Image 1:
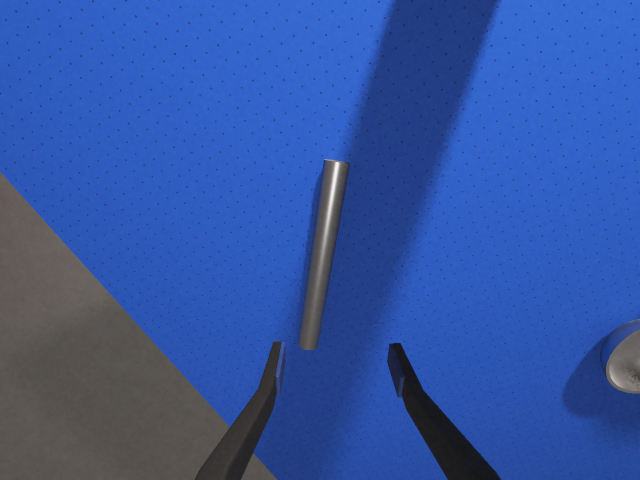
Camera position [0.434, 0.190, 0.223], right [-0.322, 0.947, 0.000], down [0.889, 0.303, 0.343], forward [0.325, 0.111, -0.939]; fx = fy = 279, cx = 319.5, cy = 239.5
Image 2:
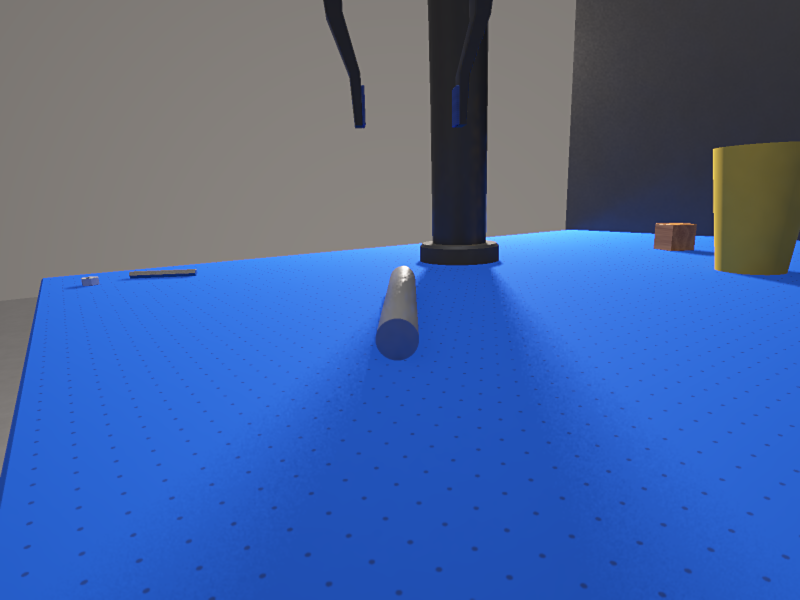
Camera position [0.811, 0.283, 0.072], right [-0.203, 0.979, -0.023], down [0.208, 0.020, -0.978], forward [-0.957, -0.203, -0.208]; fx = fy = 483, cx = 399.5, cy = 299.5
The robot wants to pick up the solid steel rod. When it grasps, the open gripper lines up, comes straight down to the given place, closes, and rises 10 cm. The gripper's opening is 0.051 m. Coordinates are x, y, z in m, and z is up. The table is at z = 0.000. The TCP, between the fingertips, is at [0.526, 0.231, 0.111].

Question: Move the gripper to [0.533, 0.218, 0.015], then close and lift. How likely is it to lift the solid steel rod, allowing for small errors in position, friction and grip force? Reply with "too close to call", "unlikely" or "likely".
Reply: unlikely
